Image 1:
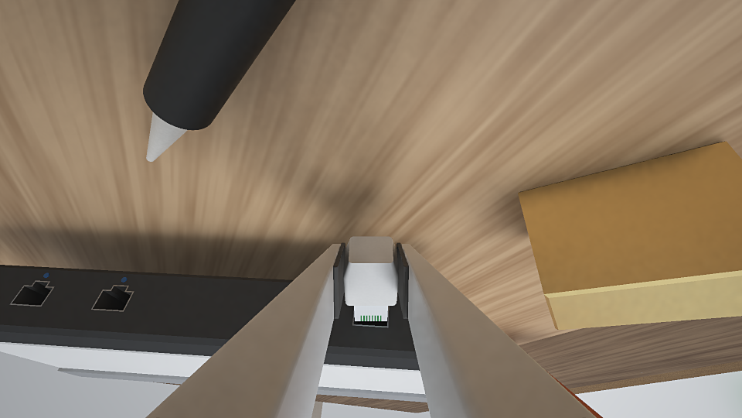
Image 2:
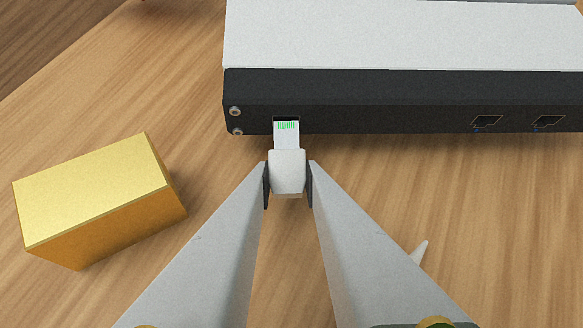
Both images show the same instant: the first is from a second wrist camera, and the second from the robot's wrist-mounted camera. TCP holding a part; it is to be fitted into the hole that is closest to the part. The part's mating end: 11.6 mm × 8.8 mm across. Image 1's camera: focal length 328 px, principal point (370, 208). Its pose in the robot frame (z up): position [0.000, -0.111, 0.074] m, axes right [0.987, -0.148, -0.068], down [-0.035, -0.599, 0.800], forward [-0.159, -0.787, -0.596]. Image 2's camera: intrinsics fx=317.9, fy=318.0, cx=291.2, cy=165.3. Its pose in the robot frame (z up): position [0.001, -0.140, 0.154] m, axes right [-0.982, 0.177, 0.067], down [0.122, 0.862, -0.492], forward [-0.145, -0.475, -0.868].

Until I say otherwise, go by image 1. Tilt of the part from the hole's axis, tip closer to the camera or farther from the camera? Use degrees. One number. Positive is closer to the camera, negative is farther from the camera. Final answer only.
12
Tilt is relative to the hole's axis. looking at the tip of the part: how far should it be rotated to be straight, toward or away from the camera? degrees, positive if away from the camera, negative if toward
+12°
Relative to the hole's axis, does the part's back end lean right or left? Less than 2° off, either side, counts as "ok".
right
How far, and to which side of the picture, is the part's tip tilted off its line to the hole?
2° to the left
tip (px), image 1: (370, 313)
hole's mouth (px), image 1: (371, 315)
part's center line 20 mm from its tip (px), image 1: (370, 279)
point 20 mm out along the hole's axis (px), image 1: (369, 294)
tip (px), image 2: (286, 123)
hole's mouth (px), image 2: (285, 120)
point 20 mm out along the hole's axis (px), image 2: (288, 157)
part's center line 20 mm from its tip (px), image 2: (287, 163)
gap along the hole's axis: 1.3 mm
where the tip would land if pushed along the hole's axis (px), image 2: (285, 121)
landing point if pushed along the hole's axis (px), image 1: (371, 314)
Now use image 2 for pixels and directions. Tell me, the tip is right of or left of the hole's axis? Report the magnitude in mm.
0.0 mm
